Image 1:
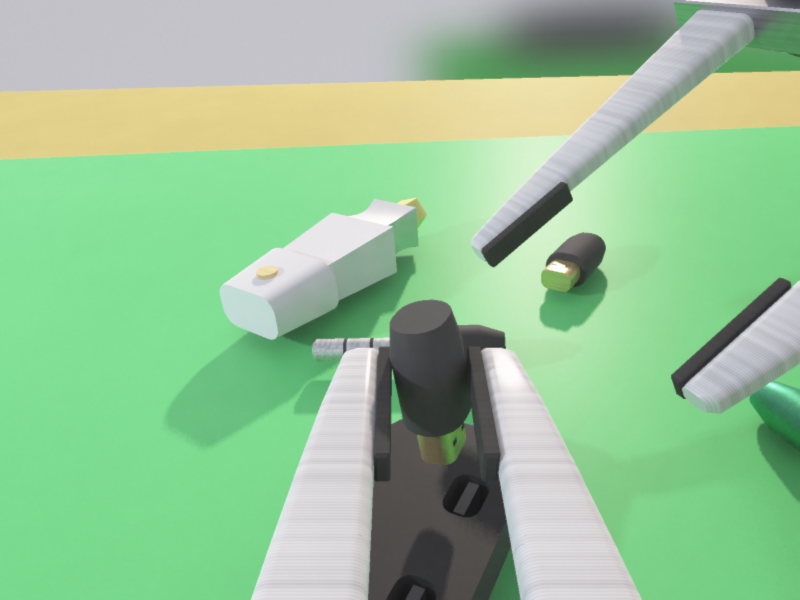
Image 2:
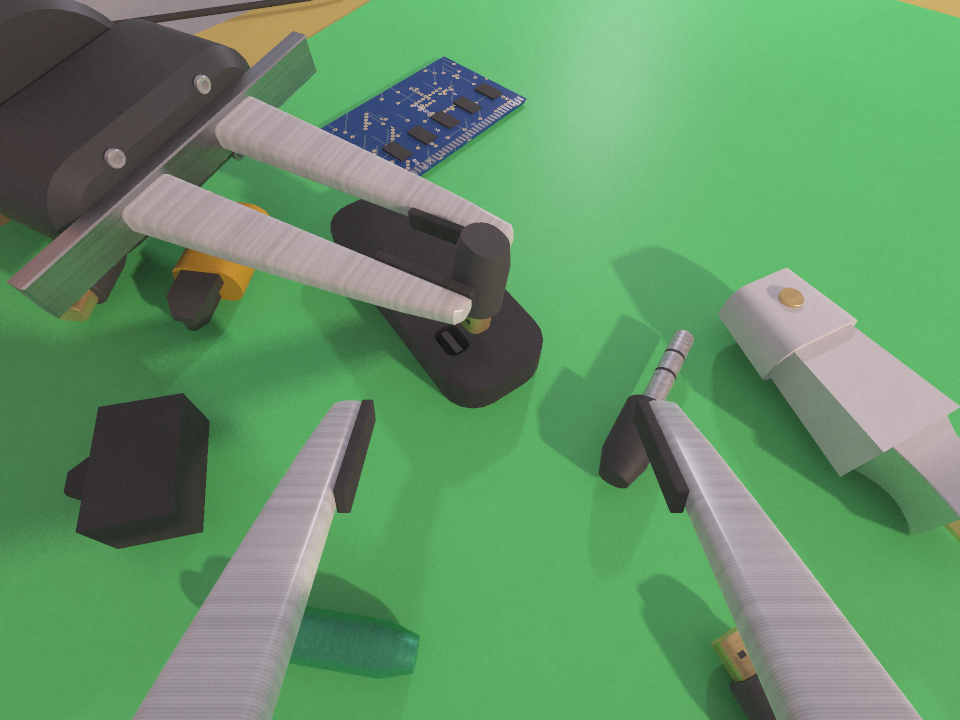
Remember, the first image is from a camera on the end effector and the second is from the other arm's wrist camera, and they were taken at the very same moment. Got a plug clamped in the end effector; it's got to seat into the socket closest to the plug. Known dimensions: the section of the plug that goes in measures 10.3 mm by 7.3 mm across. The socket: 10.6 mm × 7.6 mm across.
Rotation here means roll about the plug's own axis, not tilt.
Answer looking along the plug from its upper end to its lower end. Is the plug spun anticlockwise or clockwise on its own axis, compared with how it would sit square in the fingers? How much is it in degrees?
Clockwise, 24°

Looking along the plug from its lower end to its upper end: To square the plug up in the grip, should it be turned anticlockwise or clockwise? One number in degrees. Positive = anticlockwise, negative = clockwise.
-24

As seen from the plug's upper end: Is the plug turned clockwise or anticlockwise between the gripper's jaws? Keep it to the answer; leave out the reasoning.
Clockwise

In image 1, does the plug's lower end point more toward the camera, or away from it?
Away
